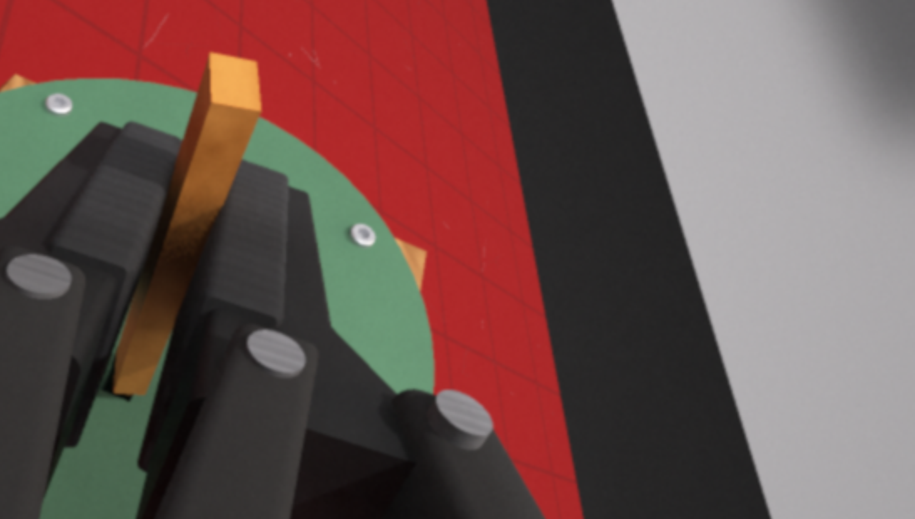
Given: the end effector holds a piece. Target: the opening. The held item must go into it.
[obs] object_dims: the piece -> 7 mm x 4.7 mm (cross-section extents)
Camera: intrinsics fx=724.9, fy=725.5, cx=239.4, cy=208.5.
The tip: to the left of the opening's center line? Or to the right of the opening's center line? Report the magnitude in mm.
1.0 mm right

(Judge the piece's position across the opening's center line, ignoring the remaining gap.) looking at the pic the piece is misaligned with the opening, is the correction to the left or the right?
to the left

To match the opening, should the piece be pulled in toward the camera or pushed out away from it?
Pushed out

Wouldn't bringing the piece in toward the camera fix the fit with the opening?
No

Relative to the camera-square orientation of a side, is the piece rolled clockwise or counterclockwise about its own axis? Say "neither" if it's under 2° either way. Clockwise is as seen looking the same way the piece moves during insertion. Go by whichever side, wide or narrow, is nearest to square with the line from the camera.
Counterclockwise

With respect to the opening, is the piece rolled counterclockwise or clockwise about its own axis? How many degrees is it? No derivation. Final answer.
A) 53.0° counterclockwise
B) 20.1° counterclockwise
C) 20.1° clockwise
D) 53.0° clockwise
B

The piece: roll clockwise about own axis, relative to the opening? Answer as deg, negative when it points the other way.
-20.1

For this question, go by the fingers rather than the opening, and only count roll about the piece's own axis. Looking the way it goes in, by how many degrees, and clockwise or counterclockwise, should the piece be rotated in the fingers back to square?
It should be rotated 14.0° clockwise back to square.

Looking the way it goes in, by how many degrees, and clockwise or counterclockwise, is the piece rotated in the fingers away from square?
It's rotated 14.0° counterclockwise away from square.

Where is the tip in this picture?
(130, 372)

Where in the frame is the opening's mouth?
(123, 373)

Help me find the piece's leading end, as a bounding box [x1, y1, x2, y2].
[113, 350, 146, 395]

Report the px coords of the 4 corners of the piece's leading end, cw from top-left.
(116, 350), (146, 353), (145, 395), (113, 392)

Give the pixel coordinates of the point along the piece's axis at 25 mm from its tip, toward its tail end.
(163, 281)

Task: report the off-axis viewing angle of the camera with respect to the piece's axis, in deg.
28.3

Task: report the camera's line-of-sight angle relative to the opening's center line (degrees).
28.1

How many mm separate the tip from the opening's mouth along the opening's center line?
3.6 mm

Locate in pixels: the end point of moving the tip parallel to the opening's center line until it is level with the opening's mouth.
(126, 383)
